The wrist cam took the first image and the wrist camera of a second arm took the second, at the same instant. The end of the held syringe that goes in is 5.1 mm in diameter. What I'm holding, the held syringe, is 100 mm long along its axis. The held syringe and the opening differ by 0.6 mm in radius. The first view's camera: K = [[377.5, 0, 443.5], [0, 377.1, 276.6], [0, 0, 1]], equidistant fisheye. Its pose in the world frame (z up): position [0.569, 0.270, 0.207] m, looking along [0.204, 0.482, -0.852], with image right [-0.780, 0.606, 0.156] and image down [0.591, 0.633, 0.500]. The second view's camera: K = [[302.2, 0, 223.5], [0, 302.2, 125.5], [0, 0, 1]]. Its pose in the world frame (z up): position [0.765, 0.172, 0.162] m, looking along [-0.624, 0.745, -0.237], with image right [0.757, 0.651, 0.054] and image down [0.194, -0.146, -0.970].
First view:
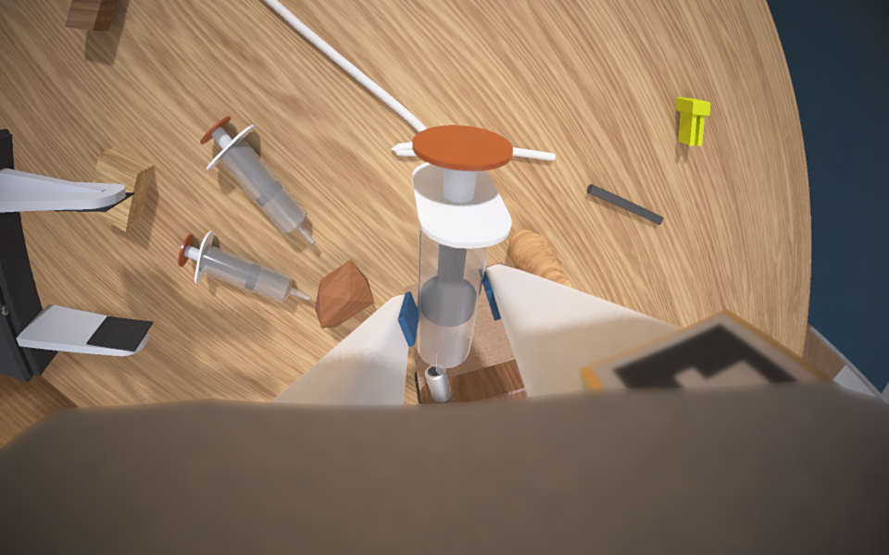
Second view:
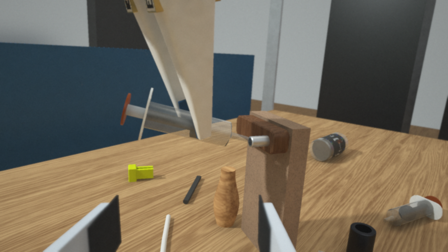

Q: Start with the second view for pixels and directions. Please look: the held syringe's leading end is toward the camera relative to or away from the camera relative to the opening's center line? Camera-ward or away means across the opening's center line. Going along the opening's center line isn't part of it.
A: Away

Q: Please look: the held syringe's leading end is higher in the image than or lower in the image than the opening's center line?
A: Higher

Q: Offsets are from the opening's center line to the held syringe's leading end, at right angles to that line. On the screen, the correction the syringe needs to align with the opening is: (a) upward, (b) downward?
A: (b) downward

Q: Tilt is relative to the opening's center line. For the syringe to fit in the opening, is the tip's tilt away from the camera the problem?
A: No

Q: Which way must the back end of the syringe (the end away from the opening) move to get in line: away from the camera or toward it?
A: Toward it

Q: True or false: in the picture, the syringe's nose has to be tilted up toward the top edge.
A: True

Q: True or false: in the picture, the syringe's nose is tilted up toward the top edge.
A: False
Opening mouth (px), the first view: (434, 371)
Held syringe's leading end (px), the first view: (441, 370)
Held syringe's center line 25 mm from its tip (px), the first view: (444, 335)
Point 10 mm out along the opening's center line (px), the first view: (429, 354)
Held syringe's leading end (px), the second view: (247, 139)
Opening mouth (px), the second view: (250, 142)
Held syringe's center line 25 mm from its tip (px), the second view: (219, 132)
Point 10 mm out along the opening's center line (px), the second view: (239, 142)
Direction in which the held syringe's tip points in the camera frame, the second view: [0.94, 0.24, 0.23]
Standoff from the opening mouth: 0.8 mm
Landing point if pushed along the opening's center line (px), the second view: (248, 139)
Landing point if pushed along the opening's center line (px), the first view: (441, 371)

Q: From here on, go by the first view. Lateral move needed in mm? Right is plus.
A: -2.7 mm

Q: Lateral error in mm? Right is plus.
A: 2.7 mm
